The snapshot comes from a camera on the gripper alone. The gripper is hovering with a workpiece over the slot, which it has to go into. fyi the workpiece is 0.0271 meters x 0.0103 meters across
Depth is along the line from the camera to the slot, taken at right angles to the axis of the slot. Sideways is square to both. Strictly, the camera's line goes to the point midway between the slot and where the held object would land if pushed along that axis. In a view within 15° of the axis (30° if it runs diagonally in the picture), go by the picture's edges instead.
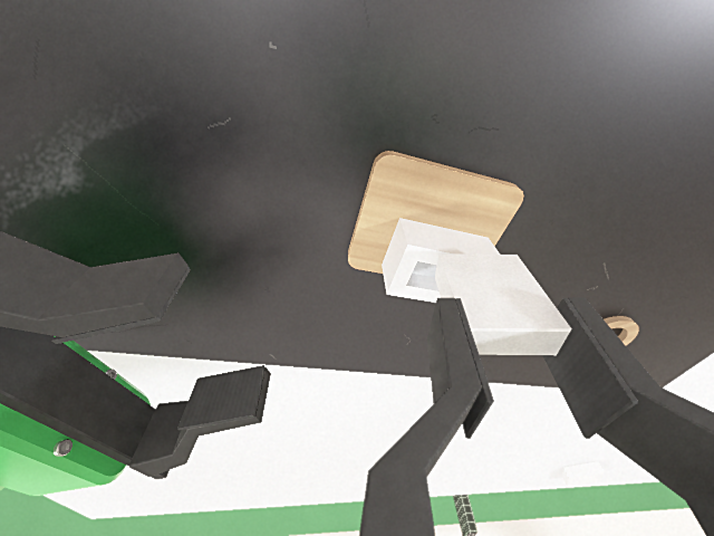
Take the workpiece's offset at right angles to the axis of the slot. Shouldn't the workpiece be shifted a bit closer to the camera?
No

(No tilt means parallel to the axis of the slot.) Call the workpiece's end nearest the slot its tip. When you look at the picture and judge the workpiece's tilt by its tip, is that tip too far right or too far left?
The tip is too far right.

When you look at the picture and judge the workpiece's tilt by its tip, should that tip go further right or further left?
The tip should go further left.

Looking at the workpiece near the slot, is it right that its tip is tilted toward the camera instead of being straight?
No

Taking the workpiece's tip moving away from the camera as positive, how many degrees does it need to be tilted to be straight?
-4°

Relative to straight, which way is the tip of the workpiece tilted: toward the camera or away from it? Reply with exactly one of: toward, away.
away

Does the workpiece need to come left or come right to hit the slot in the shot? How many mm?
Left, 11.8 mm

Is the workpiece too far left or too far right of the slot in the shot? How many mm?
Right, 11.8 mm

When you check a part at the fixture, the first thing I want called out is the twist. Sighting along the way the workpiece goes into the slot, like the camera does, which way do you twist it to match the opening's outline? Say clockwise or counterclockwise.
clockwise
